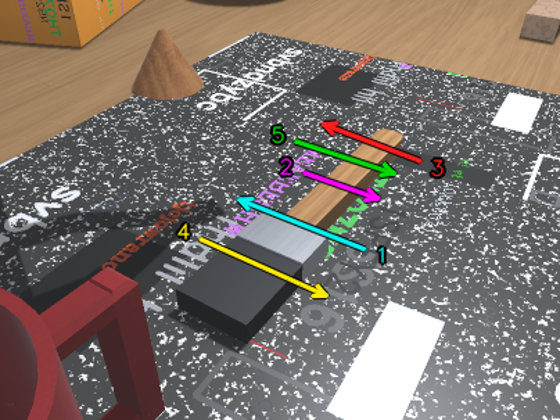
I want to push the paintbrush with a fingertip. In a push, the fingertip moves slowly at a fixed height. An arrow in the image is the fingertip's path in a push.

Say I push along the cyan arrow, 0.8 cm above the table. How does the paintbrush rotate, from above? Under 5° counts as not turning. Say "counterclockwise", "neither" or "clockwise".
clockwise
